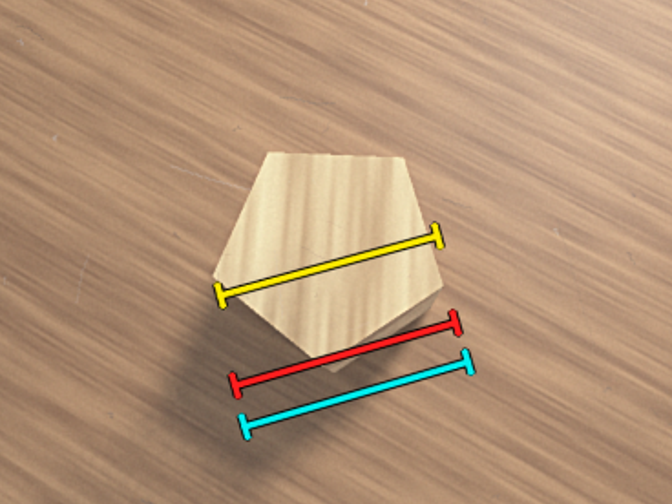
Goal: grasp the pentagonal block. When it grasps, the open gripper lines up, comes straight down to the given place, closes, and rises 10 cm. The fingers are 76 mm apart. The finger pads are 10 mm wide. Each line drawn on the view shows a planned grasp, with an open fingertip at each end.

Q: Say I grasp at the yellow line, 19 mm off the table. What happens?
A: It's held firmly, and lifts cleanly.
